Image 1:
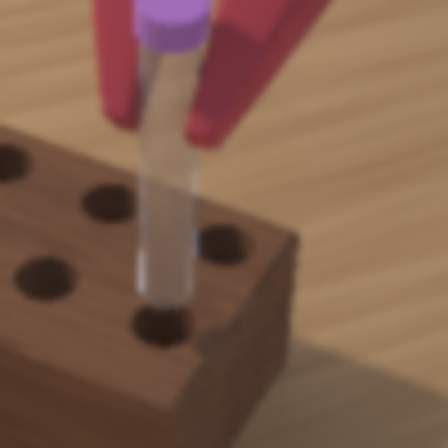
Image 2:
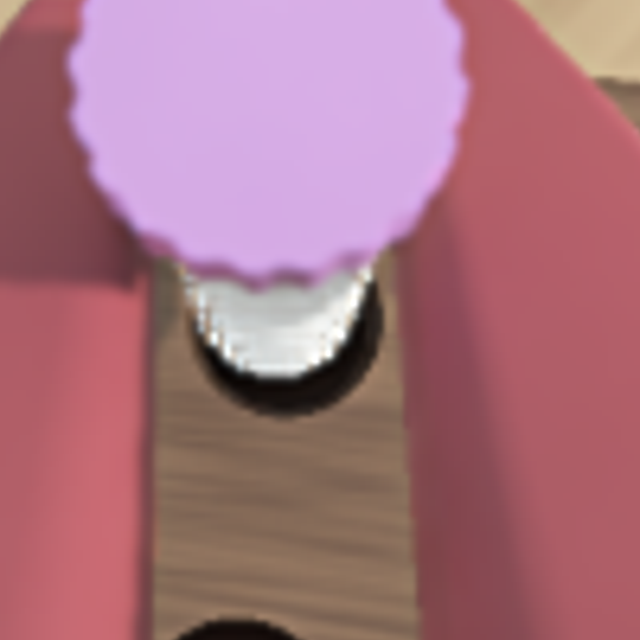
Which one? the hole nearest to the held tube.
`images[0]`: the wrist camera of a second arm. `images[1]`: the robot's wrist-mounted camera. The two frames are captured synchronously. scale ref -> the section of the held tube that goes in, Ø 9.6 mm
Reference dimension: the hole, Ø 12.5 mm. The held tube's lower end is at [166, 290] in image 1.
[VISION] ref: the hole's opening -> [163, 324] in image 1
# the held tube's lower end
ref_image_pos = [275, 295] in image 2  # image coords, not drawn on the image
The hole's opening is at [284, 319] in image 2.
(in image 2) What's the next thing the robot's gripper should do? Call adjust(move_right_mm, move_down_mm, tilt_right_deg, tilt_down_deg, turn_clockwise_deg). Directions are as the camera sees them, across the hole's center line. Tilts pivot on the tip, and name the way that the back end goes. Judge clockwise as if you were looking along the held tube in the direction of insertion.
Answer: adjust(0.6, 1.2, 0, 4, 0)
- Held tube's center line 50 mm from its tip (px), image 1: [170, 81]
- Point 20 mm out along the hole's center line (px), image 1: [168, 242]
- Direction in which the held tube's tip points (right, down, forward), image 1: [-0.06, 0.80, 0.60]
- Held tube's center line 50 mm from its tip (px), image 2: [271, 163]
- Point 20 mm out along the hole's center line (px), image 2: [285, 312]
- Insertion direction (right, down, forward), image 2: [-0.02, 0.07, 1.00]
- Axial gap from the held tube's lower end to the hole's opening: 9.6 mm
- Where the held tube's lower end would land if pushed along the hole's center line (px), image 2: [276, 299]
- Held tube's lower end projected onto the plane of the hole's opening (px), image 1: [164, 329]
